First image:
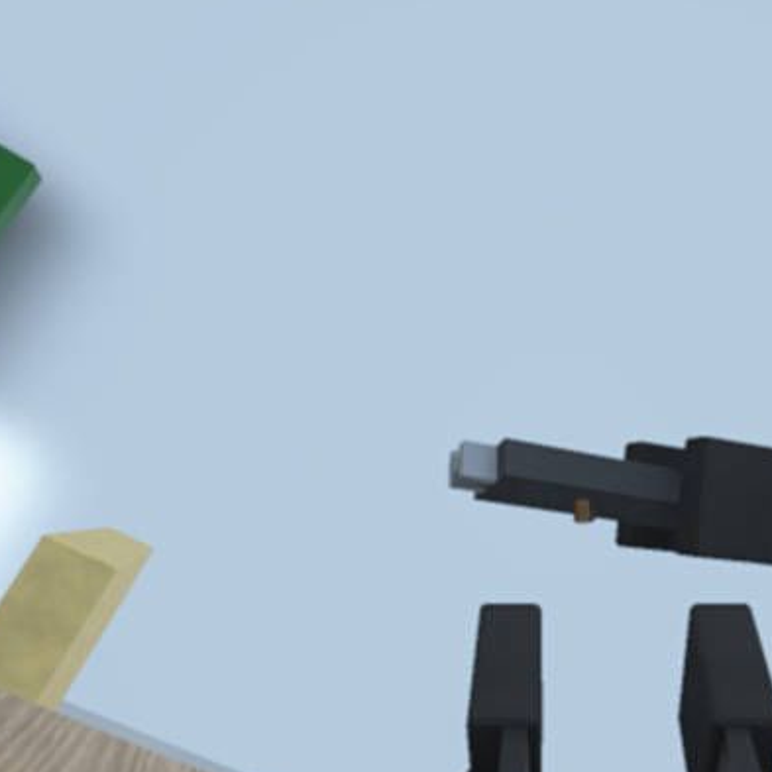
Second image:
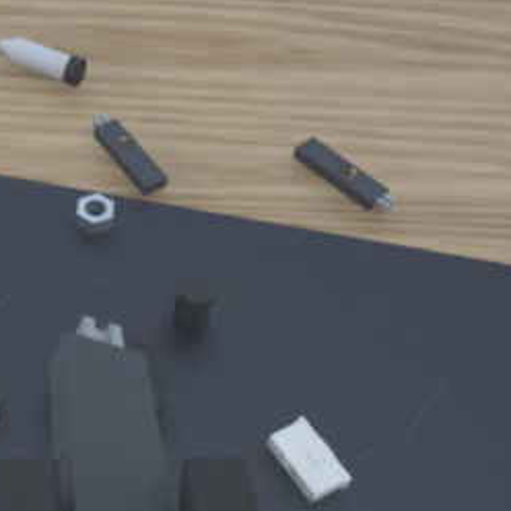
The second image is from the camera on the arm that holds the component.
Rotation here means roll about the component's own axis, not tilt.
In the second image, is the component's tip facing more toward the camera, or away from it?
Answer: Away
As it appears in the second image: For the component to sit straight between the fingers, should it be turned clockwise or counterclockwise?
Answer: Counterclockwise
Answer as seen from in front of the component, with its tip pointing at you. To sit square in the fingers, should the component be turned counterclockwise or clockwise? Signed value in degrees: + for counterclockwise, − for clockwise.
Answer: -20.0
